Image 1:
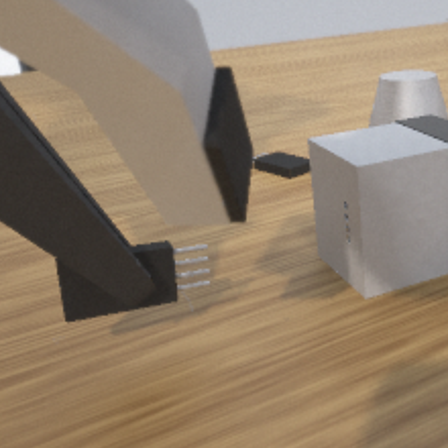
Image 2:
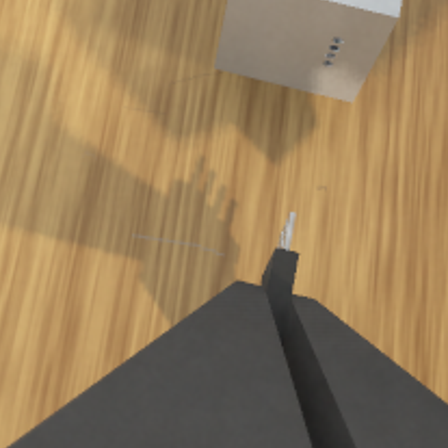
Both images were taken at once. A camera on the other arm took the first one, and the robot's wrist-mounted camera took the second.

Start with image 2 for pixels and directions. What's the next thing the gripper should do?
Tilt the held pin connector's rear end 5° farther from the camera, pivoting on its tip. Move the held pin connector 1.5 mm right and 2.2 mm closer to the camera. Then guide it straight in.
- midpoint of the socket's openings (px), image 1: (346, 222)
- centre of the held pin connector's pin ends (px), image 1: (208, 265)
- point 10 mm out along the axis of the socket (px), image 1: (302, 233)
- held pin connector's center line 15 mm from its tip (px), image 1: (125, 279)
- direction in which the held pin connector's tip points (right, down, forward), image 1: [0.87, -0.15, 0.47]
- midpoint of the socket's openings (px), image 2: (332, 52)
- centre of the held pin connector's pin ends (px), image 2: (288, 223)
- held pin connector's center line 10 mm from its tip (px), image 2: (276, 285)
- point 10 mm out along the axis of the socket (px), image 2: (321, 107)
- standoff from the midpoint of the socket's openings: 29.1 mm
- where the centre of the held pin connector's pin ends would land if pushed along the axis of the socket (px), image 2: (322, 57)
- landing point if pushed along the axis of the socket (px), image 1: (345, 230)
